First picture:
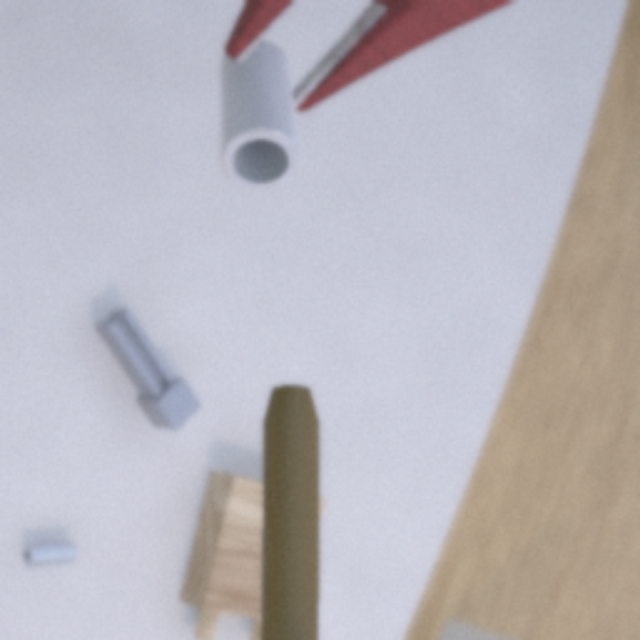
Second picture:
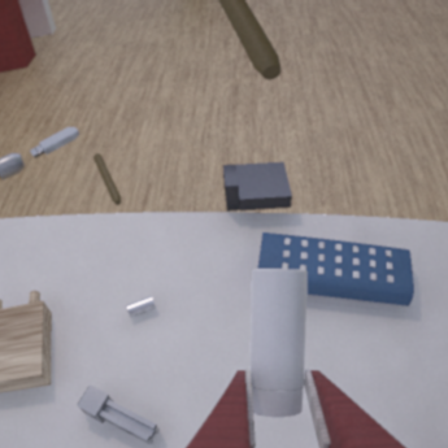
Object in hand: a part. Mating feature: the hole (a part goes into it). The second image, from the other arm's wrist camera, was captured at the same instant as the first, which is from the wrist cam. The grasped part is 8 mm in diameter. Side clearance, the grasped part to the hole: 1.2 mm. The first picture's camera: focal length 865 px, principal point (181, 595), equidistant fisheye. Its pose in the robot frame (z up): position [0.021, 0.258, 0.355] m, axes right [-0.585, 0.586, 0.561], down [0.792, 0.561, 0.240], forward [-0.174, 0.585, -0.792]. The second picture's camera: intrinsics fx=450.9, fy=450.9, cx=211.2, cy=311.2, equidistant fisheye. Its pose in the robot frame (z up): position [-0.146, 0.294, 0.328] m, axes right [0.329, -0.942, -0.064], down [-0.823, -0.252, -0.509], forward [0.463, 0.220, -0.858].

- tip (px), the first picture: (291, 389)
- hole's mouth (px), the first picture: (260, 161)
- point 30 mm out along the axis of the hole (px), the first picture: (266, 266)
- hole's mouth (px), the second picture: (279, 270)
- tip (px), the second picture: (272, 72)
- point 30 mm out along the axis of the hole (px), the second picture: (279, 161)
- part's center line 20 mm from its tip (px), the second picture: (249, 32)
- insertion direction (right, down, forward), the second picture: [-0.02, 1.00, 0.05]
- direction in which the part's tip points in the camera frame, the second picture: [0.26, 0.92, -0.28]
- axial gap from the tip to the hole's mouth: 56 mm
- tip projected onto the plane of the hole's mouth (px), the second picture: (272, 269)
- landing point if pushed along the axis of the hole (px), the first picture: (275, 161)

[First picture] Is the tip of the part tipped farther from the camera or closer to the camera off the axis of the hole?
closer

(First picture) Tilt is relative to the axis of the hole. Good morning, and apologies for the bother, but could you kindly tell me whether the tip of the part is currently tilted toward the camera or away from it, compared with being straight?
Toward

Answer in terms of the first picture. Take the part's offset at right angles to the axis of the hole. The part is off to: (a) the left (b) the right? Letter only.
b

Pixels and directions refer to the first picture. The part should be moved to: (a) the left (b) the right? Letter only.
a

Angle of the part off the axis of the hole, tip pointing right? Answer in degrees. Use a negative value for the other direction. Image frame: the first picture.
2.3

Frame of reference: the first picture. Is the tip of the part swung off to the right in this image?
Yes.

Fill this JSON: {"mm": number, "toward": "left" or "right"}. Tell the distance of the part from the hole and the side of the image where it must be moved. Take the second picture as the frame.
{"mm": 2, "toward": "right"}

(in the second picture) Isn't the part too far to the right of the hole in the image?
No

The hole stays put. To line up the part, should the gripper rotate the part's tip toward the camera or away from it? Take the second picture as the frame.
Rotate the tip 17.6° away from the camera.

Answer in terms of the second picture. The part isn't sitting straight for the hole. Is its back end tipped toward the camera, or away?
Away
